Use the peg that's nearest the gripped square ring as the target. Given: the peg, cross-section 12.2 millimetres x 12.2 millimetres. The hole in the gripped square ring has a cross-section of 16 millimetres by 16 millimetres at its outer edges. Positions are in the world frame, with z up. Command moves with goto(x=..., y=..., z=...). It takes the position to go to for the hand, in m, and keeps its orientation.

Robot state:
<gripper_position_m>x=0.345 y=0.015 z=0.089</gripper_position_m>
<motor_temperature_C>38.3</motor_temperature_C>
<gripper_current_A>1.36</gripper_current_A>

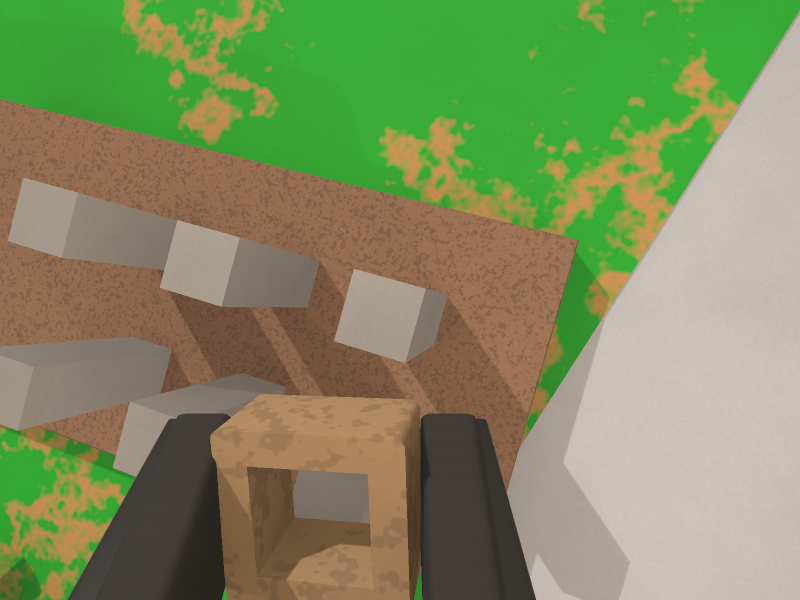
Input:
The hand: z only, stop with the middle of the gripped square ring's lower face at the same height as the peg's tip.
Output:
goto(x=0.345, y=0.015, z=0.085)
